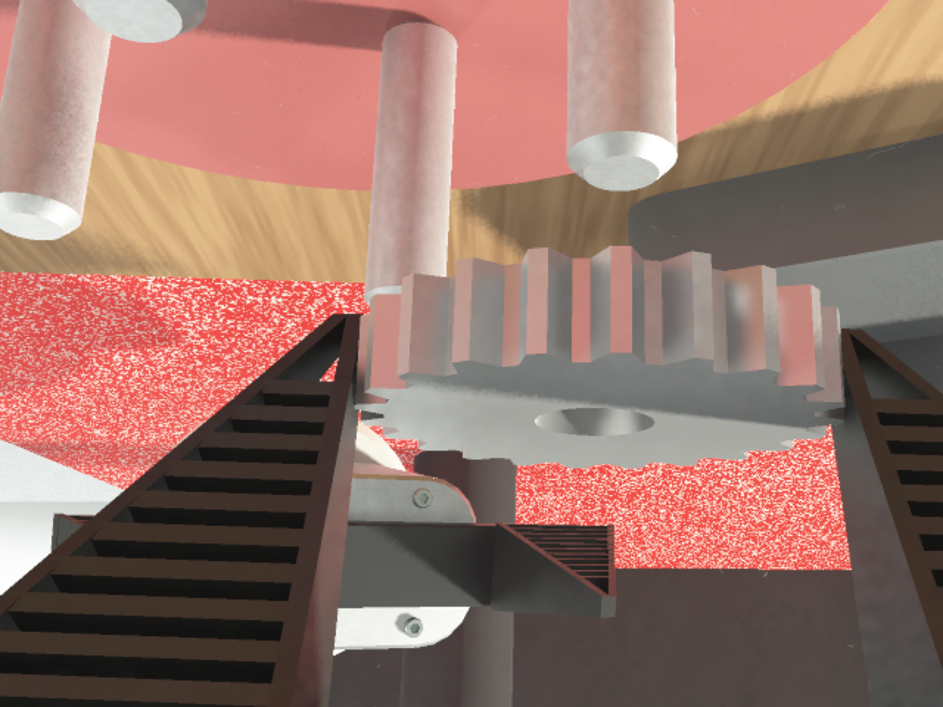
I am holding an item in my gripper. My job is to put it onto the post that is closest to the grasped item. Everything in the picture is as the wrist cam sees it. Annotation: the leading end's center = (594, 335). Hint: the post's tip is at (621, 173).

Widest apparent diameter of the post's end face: 76 px
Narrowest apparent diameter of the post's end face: 35 px
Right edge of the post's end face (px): (659, 173)
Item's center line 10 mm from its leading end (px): (594, 421)
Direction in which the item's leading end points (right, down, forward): [0.04, -0.96, 0.29]
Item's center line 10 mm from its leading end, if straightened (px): (594, 421)
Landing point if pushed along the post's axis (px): (595, 178)
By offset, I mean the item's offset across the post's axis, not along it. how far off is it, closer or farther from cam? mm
farther, 1.1 mm
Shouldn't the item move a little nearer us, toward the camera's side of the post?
Yes
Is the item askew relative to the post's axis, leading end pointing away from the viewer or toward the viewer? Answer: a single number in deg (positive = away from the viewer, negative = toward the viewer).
-1.5
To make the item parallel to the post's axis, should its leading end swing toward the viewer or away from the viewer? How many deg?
Away, 1.5°
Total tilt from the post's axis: 1.5°
